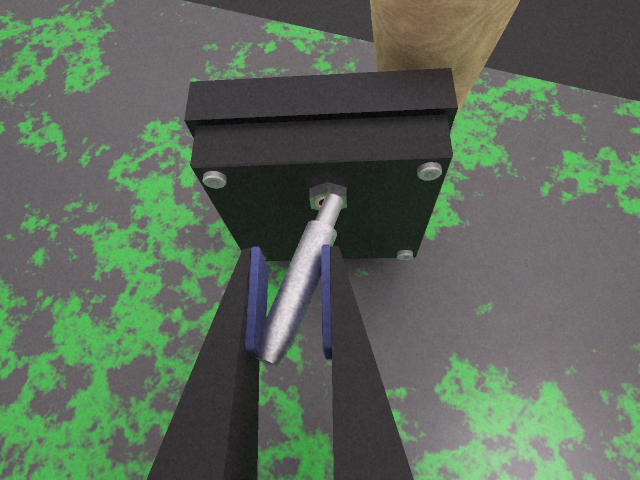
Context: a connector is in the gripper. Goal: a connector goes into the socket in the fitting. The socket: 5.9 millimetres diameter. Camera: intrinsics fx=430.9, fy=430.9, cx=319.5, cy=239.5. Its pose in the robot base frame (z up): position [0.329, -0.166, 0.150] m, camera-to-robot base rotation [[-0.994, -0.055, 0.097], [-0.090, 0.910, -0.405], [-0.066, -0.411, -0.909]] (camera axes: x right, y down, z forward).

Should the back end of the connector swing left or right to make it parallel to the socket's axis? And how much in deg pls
right, 20 degrees
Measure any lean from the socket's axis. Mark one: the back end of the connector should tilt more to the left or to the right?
right
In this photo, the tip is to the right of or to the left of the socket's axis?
right
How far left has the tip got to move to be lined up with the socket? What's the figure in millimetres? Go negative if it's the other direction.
+2
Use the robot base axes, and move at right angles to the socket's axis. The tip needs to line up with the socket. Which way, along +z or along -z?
-z
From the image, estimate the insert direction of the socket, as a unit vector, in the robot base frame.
[0.09, -1.00, 0.00]
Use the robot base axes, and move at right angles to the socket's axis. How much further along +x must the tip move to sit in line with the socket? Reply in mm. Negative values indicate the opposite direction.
+2
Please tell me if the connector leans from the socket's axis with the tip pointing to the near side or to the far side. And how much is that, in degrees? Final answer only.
far side, 2 degrees
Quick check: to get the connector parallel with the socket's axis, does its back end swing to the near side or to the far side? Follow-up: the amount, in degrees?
far side, 2 degrees
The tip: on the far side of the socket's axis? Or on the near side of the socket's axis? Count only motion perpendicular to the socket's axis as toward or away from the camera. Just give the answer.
near side
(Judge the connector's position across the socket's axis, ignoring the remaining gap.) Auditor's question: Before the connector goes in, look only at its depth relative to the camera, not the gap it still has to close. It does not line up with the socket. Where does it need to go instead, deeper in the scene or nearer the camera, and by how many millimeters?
Deeper in the scene, 7 mm
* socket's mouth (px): (328, 202)
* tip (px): (335, 197)
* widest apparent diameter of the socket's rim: 19 px
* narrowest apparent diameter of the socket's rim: 9 px
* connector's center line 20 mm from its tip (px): (310, 257)
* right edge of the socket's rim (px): (338, 202)
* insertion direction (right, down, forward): [0.00, -0.91, 0.41]
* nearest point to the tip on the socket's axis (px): (328, 209)
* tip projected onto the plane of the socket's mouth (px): (335, 190)
